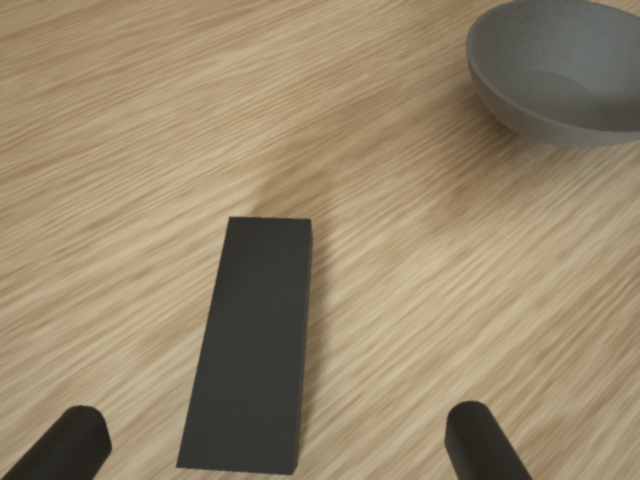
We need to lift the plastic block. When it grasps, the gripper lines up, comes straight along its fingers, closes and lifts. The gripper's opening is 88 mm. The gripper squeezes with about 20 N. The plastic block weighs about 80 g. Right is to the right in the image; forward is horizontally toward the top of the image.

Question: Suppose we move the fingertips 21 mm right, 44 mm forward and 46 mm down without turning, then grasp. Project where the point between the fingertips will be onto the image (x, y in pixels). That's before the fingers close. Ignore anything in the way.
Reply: (342, 311)

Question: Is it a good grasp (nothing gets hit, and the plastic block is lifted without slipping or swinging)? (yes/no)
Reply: no

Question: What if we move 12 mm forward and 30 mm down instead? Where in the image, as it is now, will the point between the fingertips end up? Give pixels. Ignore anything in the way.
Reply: (290, 386)

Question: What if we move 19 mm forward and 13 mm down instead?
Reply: (286, 357)

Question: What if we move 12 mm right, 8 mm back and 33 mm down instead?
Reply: (322, 449)

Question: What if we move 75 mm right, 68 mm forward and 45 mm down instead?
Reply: (455, 260)

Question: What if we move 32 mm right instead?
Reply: (396, 427)

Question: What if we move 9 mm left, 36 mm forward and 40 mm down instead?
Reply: (274, 327)
